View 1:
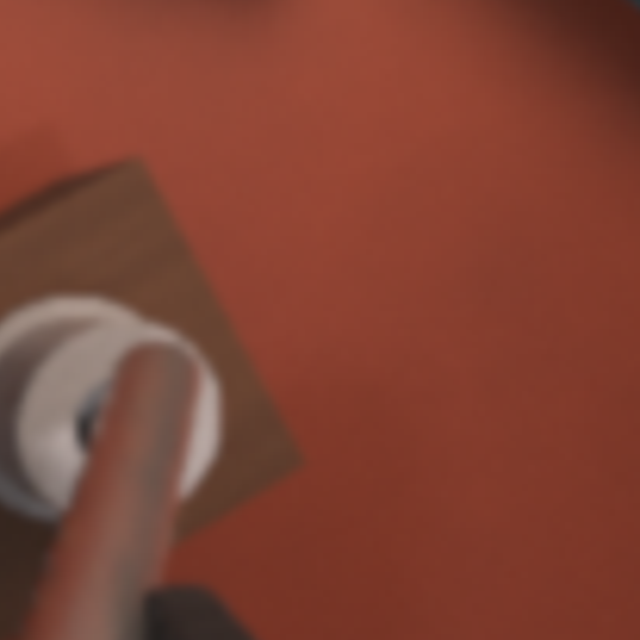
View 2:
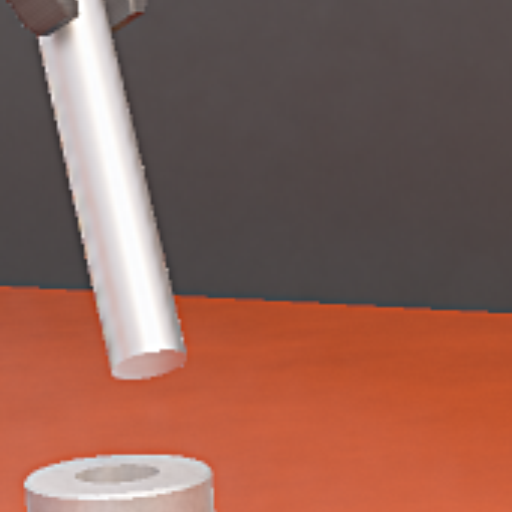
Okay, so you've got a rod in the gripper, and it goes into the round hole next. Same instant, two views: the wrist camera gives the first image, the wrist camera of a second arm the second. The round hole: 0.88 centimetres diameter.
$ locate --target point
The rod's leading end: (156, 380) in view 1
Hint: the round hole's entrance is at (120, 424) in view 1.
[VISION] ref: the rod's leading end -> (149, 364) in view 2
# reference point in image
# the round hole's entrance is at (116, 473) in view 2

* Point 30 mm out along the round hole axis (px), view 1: (223, 454)
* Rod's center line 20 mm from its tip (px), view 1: (127, 489)
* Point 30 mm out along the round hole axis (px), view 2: (95, 189)
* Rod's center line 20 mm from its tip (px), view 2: (110, 193)
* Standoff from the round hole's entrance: 12 mm
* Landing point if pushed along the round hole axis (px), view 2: (157, 475)
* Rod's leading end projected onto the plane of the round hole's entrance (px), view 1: (121, 374)

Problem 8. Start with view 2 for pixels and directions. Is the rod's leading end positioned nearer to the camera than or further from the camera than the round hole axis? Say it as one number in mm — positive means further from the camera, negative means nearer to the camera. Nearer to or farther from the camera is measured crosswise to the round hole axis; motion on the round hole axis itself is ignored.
-2

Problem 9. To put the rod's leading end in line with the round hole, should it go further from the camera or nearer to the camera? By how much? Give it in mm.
2 mm further

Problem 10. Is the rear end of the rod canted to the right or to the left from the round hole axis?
Left

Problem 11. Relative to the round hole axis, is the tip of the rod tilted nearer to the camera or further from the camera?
Nearer

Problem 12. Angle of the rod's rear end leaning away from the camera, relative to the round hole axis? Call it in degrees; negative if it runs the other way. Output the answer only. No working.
29

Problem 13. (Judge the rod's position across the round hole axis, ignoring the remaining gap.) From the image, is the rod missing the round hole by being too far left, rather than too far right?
No

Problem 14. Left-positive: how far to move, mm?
4 mm

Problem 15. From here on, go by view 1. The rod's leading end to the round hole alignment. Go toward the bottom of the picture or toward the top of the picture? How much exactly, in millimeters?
5 mm down
